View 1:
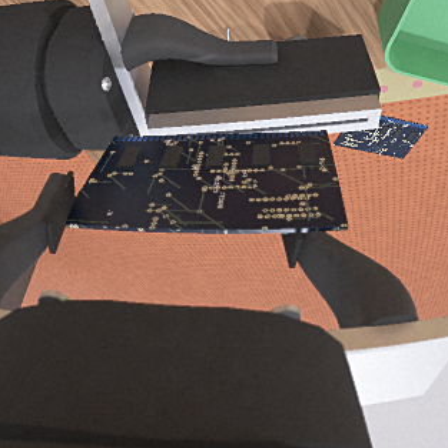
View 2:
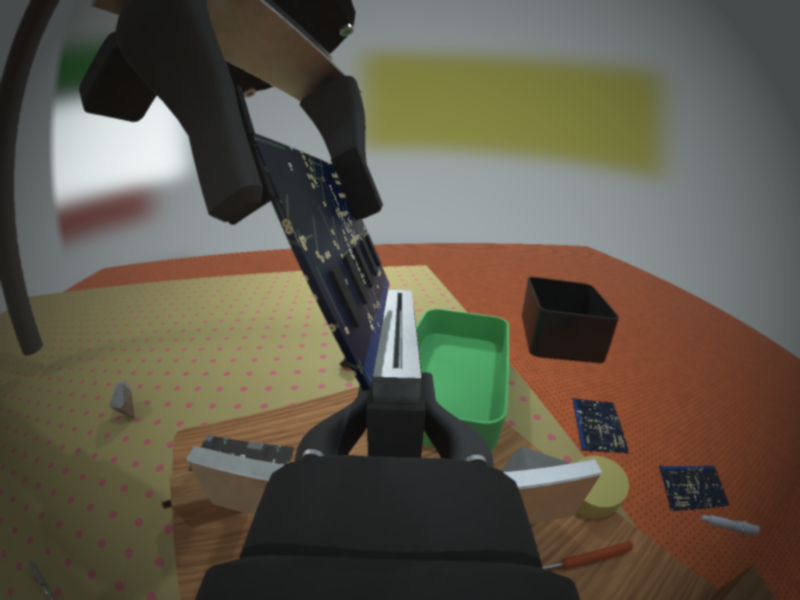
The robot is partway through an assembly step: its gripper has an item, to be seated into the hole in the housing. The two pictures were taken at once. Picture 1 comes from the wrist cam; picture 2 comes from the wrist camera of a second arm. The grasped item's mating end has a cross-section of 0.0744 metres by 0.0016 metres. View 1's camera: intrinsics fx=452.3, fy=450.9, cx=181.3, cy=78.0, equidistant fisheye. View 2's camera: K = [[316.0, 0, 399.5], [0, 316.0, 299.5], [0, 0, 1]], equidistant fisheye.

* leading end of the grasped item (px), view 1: [217, 135]
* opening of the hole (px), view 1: [265, 129]
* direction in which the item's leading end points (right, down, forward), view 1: [0.17, -0.36, 0.92]
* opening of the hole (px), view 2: [399, 318]
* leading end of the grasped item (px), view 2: [381, 318]
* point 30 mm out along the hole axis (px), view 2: [402, 231]
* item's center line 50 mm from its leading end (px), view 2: [311, 159]
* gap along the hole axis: 5.3 mm
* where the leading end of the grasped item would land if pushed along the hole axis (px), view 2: [381, 335]
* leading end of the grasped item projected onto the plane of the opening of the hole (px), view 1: [217, 124]
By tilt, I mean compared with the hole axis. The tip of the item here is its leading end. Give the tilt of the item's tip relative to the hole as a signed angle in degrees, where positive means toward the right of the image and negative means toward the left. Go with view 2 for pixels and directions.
+24°
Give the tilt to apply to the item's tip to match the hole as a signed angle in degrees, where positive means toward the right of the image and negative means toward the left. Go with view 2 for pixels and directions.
-24°
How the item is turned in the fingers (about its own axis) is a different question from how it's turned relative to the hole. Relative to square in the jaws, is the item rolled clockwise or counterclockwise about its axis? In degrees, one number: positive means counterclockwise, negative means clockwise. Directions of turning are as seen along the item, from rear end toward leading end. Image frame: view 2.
10
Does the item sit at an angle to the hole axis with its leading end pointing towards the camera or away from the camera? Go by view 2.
away
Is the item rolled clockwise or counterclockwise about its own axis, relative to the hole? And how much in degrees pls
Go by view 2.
clockwise, 1°
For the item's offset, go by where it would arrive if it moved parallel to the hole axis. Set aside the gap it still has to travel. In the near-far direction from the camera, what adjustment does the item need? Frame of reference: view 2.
Move it farther from the camera.
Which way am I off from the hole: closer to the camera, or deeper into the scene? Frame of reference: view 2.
Closer to the camera.
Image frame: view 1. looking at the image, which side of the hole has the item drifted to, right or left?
left
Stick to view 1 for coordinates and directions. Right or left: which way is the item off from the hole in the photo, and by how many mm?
Left, 16.7 mm
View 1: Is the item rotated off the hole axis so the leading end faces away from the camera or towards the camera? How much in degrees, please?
away, 24°
